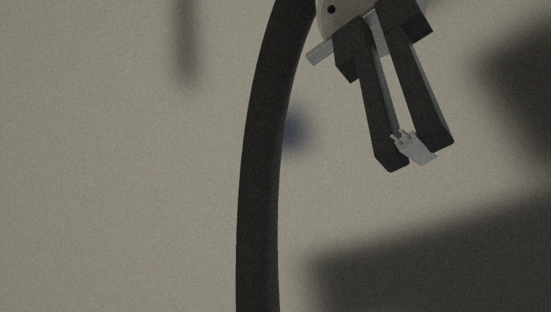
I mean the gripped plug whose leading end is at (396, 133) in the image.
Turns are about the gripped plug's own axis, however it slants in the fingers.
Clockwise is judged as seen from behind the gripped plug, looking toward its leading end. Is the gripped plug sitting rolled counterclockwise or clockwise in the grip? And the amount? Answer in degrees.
clockwise, 7°

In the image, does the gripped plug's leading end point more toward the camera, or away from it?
toward

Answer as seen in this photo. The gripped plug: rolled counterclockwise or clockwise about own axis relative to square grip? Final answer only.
counterclockwise

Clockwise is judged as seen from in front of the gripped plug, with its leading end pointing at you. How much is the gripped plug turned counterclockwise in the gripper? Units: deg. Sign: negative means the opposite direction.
7
